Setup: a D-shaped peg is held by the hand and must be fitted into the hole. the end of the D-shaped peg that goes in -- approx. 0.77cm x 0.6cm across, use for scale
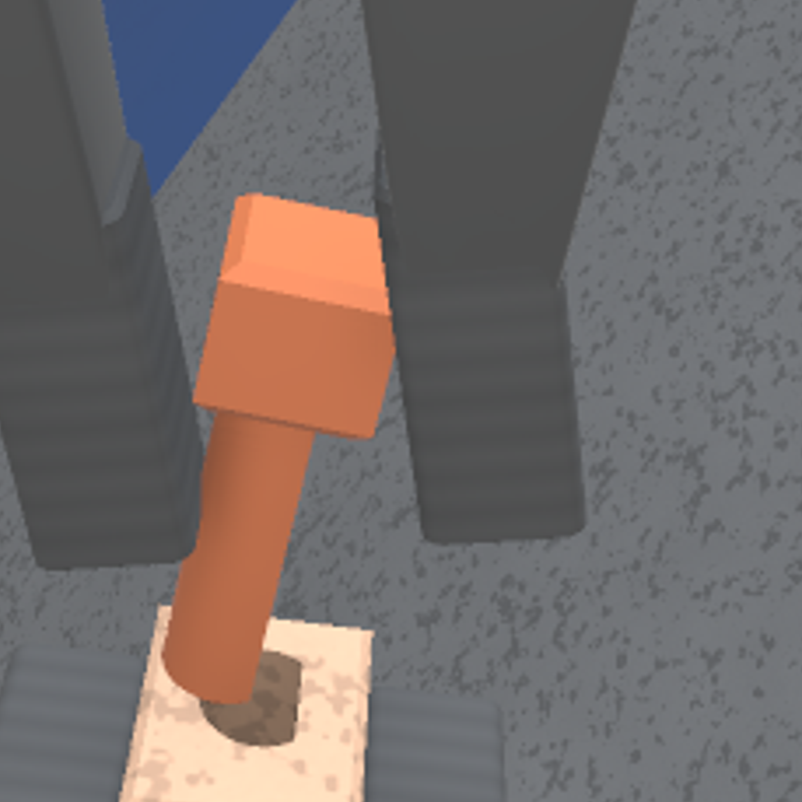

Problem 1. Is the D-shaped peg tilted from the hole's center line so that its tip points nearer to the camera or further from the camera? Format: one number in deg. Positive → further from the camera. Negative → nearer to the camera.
-6.2
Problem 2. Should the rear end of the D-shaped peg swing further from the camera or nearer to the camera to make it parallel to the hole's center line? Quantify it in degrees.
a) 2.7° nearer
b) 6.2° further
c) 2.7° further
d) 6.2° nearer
d
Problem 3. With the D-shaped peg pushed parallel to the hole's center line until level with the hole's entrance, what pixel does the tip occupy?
[217, 682]
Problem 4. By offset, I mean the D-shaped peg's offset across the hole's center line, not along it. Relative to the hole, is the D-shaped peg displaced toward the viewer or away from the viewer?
Away from the viewer
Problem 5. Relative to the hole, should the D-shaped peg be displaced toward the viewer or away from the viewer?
Toward the viewer
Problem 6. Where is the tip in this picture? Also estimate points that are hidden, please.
[219, 666]
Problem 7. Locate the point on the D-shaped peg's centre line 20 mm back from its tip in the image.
[280, 405]
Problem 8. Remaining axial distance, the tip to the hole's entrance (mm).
1 mm
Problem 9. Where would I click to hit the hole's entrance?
[261, 696]
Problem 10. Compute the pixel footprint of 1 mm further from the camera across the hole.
11.9
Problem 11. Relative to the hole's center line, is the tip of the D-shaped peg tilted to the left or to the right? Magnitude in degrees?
5.2° left
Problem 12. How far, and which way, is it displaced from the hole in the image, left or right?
3 mm left
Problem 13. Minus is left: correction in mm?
3 mm
